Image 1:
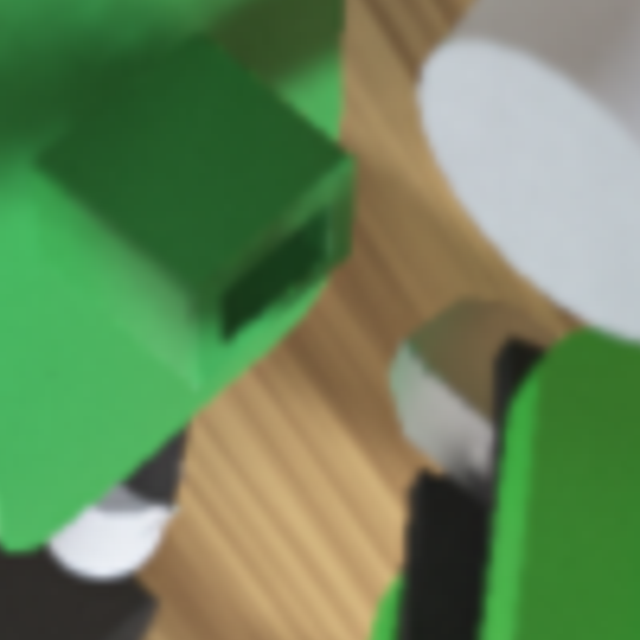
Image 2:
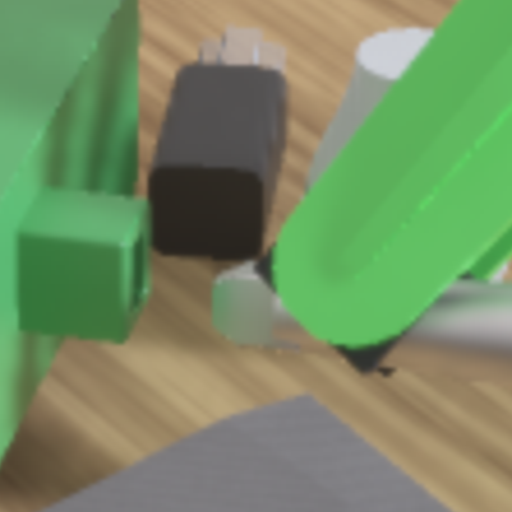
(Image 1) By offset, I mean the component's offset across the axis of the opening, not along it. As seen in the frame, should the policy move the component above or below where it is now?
Below
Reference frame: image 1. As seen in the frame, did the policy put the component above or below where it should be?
Above
